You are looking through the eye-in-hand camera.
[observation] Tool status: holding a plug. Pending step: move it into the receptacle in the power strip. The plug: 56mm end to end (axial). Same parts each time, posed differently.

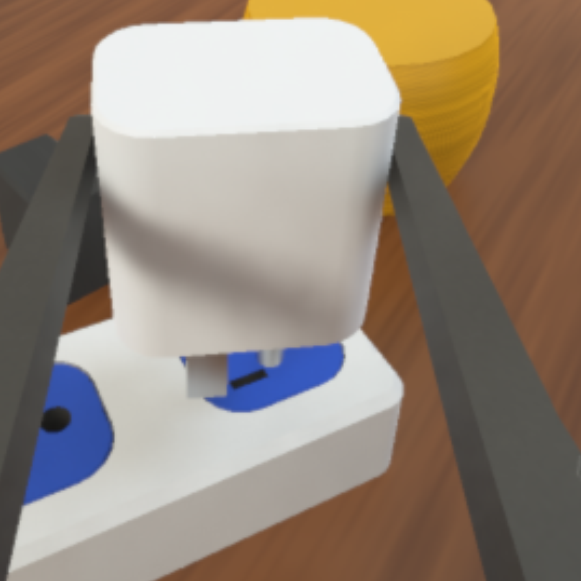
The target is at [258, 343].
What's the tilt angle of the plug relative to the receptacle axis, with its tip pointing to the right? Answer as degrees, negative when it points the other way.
-0.9
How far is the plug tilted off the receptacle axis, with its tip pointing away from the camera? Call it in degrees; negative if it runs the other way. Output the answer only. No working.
+1.9
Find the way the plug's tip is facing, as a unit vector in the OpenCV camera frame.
[-0.01, 0.80, 0.60]
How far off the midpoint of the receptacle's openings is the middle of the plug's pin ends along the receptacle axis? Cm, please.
0.70 cm

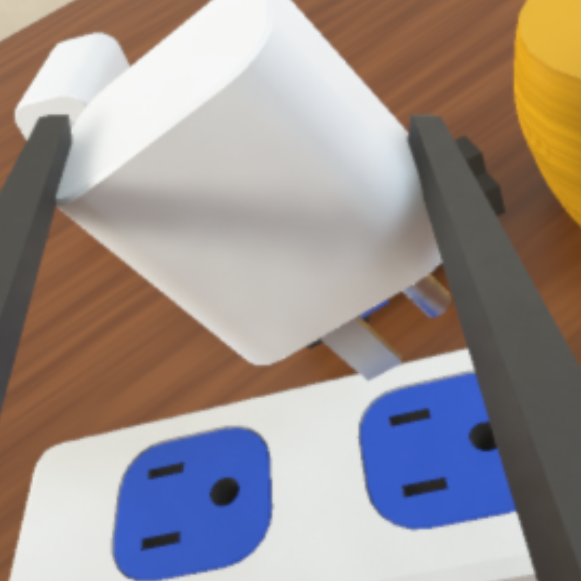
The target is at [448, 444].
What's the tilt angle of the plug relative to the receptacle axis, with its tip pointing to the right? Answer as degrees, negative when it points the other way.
+21.1
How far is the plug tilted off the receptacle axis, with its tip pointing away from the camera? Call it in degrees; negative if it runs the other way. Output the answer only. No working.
-2.0
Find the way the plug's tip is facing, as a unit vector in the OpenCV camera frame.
[0.66, 0.63, 0.42]
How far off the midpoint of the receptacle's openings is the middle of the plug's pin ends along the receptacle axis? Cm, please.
1.78 cm

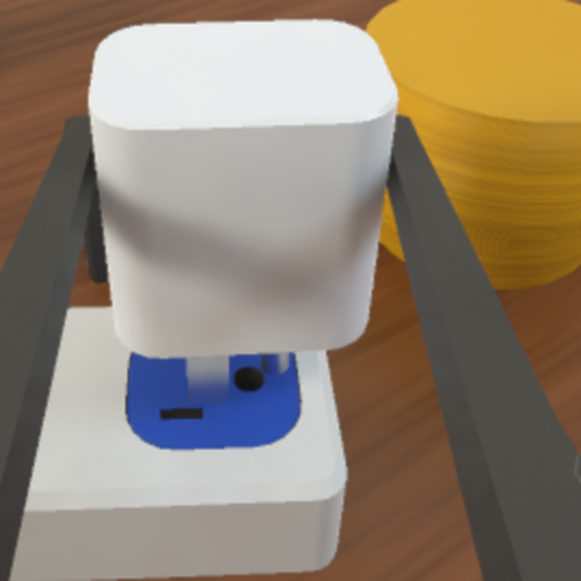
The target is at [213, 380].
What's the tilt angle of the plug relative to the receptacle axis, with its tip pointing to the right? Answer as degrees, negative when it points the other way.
0.0
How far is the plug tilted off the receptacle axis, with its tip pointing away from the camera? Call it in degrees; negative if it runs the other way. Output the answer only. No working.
0.0
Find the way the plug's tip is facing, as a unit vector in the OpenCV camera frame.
[0.00, 0.82, 0.57]
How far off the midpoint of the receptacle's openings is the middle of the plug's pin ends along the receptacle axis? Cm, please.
0.15 cm

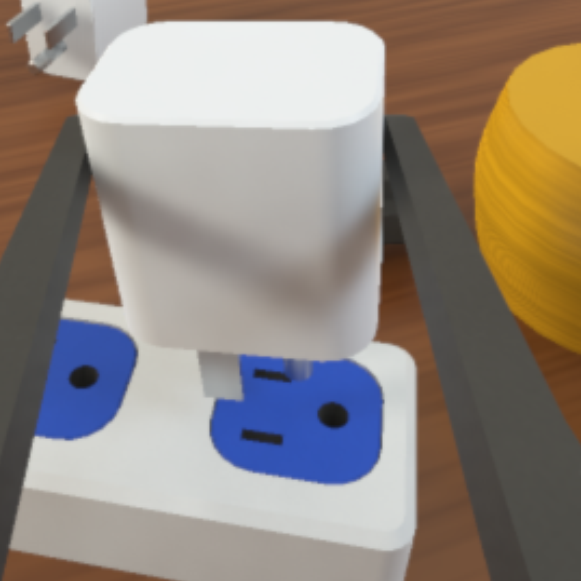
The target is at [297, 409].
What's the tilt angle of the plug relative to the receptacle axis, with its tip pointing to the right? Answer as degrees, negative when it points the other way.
+5.1
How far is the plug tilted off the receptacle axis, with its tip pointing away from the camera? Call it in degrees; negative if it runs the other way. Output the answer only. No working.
0.0
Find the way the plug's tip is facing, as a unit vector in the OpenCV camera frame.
[0.09, 0.82, 0.56]
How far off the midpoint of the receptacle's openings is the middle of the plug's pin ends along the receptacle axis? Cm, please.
0.80 cm

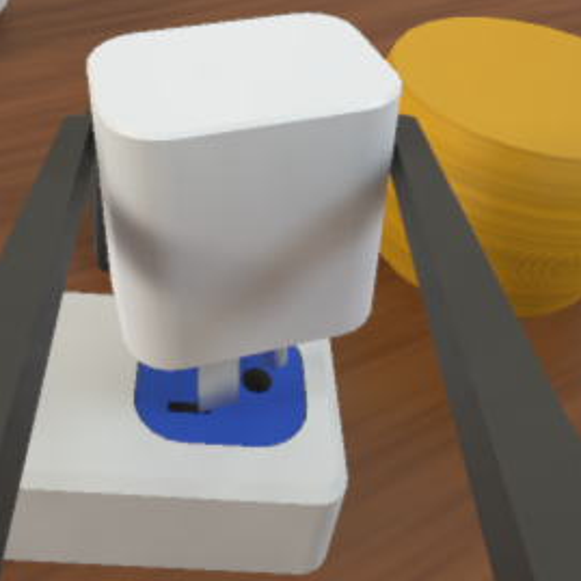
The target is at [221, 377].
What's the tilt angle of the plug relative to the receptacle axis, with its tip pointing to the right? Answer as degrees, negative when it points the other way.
+5.4
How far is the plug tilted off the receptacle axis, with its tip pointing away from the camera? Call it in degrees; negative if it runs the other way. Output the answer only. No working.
+0.7
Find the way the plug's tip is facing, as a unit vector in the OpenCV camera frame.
[0.00, 0.82, 0.57]
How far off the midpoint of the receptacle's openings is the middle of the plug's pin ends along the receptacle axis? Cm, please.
0.29 cm

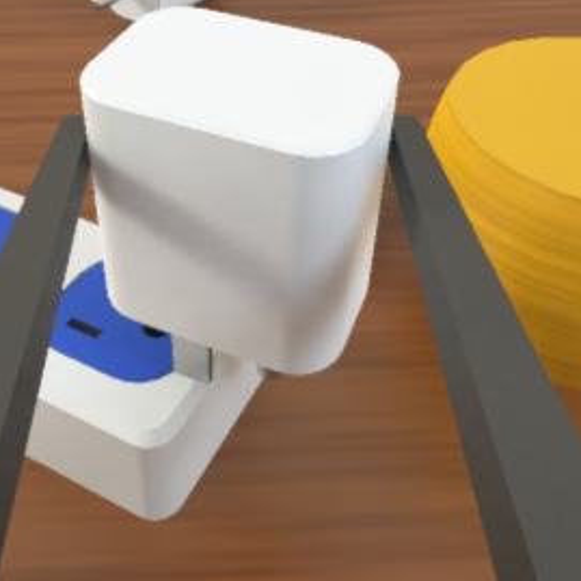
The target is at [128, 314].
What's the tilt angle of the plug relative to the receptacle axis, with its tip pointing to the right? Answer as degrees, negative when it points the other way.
+0.2
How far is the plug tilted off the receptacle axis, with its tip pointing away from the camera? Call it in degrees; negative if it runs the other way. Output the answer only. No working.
+2.6
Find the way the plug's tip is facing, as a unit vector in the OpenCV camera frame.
[0.00, 0.80, 0.61]
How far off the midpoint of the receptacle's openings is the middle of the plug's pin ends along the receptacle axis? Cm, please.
0.04 cm

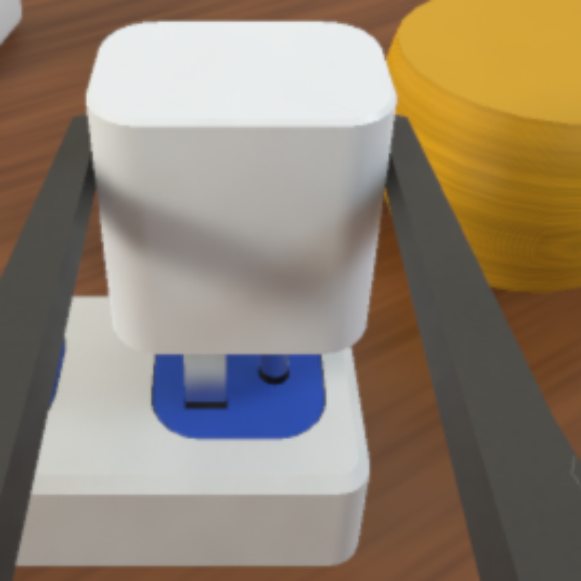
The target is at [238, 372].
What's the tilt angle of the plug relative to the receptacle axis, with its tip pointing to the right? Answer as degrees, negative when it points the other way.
0.0
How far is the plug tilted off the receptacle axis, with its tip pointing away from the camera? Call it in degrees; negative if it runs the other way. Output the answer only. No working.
0.0
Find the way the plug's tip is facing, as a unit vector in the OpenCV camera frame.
[0.00, 0.82, 0.57]
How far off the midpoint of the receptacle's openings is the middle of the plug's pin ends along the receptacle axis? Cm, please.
0.12 cm

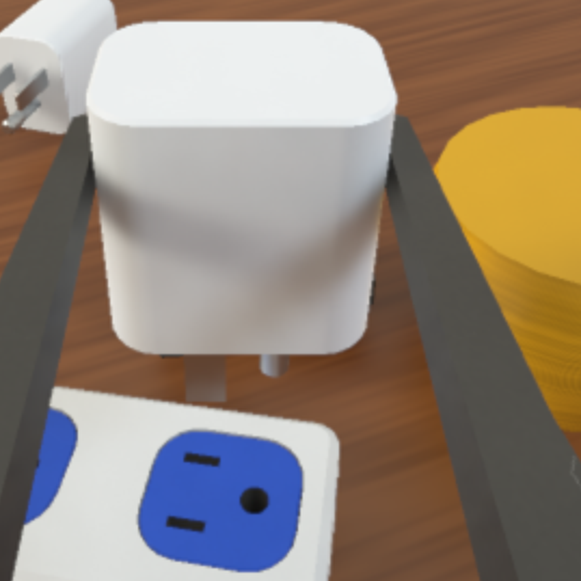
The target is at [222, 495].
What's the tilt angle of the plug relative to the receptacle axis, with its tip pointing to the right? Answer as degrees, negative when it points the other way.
-2.4
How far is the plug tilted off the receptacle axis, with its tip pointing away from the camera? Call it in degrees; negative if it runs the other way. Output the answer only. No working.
-0.7
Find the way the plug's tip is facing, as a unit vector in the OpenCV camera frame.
[0.00, 0.82, 0.57]
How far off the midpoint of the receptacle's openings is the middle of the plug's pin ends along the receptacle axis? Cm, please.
2.74 cm
